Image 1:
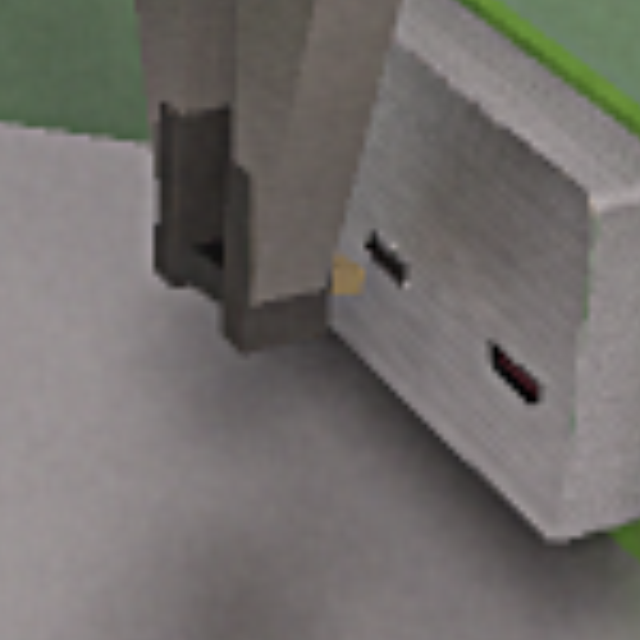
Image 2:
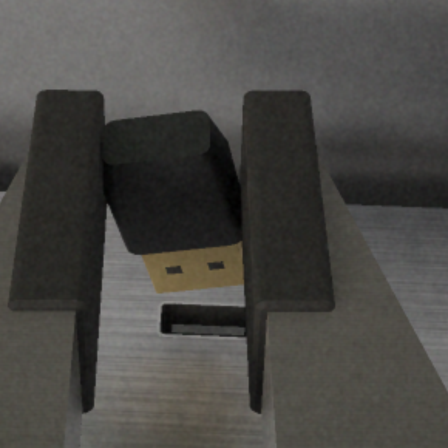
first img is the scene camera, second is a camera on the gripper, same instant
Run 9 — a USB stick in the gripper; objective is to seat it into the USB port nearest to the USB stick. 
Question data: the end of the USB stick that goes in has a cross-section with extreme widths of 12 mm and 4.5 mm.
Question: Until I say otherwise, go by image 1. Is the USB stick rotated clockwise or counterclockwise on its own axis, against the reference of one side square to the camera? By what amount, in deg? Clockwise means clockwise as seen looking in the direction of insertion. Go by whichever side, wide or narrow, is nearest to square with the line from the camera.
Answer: Unclear from this view: probably between 38° clockwise and 4° counterclockwise. A closer look or another angle would help.

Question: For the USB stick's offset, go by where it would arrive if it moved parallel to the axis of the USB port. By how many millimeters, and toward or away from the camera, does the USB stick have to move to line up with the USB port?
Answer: 1.2 mm away from the camera.

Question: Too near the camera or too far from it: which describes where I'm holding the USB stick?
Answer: Too near the camera.

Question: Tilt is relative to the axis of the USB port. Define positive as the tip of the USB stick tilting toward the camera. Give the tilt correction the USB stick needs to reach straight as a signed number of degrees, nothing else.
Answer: 16

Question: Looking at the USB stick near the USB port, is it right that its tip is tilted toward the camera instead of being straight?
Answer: No

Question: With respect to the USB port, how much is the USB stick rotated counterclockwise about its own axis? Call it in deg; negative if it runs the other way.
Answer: 3

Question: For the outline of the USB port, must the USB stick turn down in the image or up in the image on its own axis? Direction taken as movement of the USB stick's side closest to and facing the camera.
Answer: Down
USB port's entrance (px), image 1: x=385, y=257
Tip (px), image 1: x=341, y=266
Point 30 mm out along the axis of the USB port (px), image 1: x=235, y=289
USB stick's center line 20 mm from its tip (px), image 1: x=255, y=273
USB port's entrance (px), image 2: x=208, y=320
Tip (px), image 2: x=202, y=274
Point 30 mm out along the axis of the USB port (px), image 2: x=212, y=153
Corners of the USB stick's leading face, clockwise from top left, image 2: x=155, y=263, x=247, y=253, x=249, y=285, x=156, y=294
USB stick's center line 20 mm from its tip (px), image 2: x=173, y=190
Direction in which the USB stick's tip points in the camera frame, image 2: [0.18, 0.63, 0.76]
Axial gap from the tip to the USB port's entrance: 9.7 mm
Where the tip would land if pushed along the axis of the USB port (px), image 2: x=201, y=324
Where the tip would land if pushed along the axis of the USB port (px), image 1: x=389, y=256

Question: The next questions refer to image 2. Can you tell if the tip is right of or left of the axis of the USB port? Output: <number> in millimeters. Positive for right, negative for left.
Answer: -0.9

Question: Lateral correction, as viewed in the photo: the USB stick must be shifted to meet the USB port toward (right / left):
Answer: Right
